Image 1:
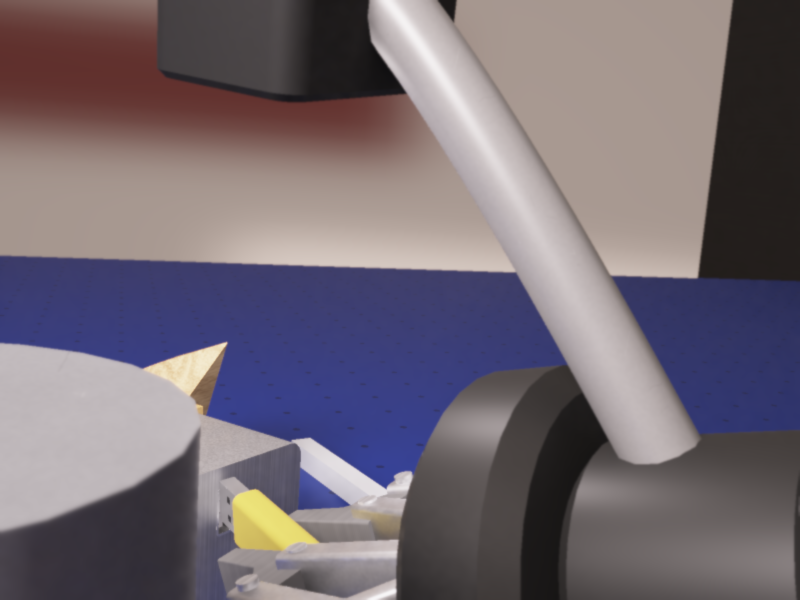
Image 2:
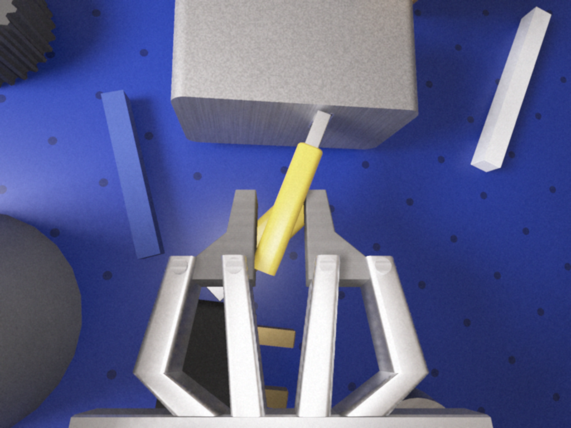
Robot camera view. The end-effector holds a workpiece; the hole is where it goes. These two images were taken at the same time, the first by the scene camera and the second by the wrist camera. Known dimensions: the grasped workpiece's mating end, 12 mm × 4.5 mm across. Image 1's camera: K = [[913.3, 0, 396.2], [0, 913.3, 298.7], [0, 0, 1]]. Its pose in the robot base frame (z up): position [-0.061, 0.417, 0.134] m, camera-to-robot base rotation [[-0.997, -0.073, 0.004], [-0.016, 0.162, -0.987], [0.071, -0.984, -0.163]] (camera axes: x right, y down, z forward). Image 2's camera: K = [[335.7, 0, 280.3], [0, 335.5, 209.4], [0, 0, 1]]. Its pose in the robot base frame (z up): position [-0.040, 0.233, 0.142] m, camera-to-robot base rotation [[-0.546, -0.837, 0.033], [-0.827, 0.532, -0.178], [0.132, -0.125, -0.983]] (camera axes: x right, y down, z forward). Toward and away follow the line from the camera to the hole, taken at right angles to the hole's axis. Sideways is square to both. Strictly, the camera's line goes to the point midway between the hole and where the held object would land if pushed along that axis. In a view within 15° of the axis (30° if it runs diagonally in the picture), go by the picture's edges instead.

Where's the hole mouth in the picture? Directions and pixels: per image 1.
[225, 510]
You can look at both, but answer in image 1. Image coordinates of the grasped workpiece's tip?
[228, 498]
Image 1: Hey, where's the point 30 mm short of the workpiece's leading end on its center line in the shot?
[279, 546]
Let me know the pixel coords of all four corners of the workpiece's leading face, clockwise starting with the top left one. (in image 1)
[218, 480], [234, 476], [237, 516], [221, 521]
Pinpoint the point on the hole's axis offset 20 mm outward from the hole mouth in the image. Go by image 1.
[281, 531]
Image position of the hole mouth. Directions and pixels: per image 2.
[320, 121]
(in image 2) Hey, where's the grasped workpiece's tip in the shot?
[322, 119]
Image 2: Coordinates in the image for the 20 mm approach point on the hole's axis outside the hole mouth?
[321, 178]
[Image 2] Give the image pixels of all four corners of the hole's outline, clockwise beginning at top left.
[317, 113], [332, 114], [322, 128], [309, 127]
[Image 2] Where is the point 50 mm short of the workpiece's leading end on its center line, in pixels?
[266, 261]
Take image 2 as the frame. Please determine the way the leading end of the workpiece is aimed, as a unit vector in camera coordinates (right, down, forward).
[0.36, -0.92, 0.13]
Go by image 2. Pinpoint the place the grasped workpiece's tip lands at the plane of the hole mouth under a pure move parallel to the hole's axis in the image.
[322, 116]
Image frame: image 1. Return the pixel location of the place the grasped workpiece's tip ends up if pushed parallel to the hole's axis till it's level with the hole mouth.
[225, 497]
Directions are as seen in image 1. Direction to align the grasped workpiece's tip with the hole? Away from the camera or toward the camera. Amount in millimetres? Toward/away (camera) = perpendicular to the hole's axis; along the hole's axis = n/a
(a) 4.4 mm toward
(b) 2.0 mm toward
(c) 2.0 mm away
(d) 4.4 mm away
c
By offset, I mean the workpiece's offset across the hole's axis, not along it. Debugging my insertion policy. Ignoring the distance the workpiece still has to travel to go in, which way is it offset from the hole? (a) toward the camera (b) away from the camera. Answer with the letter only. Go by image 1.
a
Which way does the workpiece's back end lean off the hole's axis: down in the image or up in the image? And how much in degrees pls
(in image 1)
down, 12°
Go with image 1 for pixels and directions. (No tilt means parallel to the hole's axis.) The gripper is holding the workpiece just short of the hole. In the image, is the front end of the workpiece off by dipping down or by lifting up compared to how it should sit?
up
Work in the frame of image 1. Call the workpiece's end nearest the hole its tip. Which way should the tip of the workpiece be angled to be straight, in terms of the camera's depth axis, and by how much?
Toward the camera, 18°
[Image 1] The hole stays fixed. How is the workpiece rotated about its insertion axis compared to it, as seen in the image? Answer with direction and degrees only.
counterclockwise 8 degrees
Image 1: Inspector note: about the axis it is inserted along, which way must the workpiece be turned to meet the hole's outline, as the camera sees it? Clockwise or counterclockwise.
clockwise
